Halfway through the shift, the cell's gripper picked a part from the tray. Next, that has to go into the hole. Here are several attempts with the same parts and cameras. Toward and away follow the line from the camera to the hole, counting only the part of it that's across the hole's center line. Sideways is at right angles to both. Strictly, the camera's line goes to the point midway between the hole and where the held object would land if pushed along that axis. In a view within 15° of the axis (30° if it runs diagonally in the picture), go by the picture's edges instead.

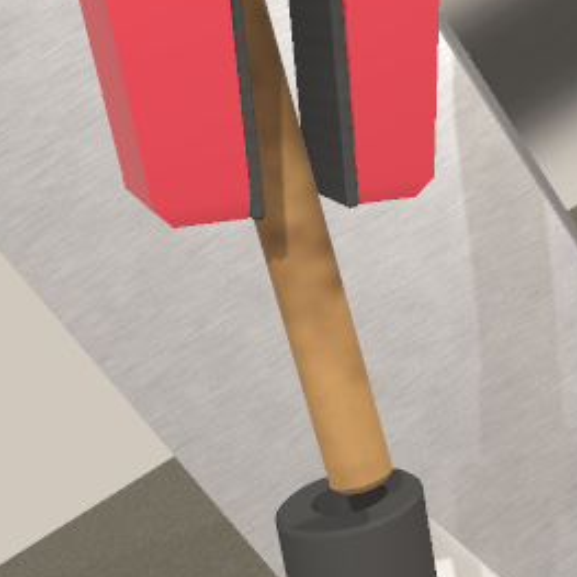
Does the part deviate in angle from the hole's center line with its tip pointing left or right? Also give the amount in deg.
5.2° right

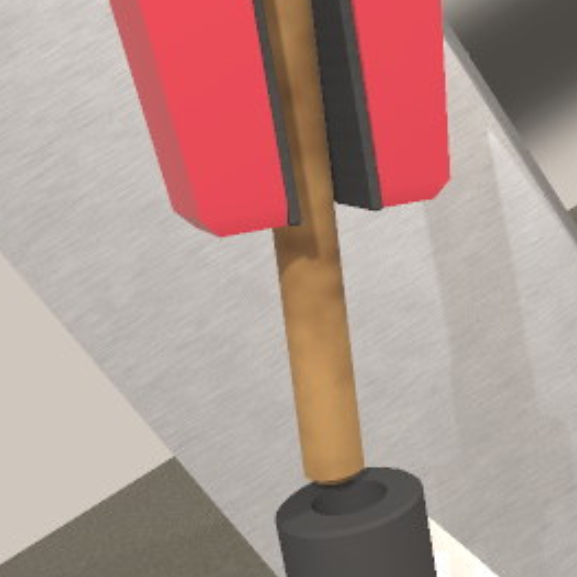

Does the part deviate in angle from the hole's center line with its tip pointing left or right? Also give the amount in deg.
2.9° left

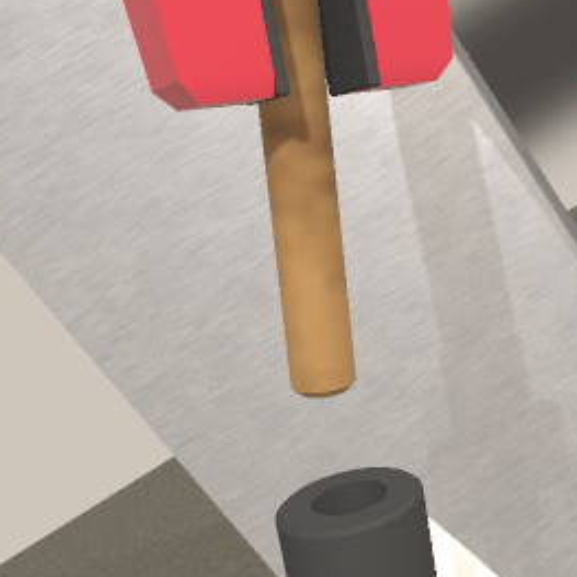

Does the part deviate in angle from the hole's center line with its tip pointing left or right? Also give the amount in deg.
3.6° left
